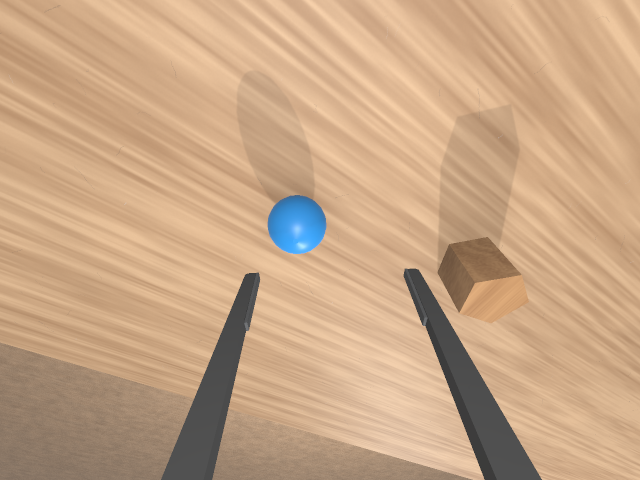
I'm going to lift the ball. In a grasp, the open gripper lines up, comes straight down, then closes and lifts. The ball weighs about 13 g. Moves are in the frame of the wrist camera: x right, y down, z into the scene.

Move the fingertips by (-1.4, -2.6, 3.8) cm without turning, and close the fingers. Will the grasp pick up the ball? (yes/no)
yes

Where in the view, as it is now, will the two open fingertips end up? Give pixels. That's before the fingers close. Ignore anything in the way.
(248, 224) and (361, 221)

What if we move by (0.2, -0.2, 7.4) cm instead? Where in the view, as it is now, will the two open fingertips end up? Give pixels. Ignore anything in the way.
(284, 260) and (376, 258)

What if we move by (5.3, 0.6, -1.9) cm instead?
(385, 298) and (553, 293)

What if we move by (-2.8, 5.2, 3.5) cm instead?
(224, 357) and (338, 354)
